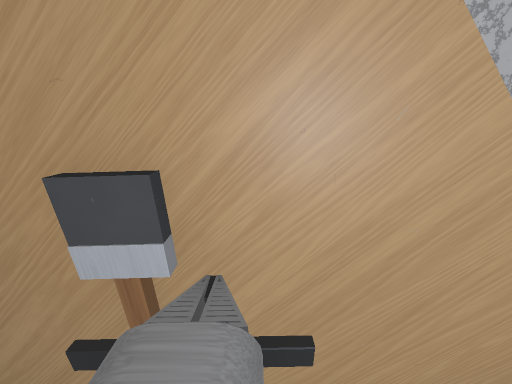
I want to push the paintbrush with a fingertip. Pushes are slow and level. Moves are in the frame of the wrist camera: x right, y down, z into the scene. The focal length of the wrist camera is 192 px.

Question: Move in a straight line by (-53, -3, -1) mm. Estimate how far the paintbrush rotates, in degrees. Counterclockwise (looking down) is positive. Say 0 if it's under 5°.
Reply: 0

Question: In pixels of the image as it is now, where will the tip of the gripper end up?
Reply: (137, 273)

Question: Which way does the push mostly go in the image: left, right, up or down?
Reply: left

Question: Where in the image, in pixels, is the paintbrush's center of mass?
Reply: (130, 269)

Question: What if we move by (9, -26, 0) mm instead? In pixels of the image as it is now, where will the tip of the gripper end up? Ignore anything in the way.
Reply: (226, 241)

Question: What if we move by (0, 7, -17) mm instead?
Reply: (207, 301)
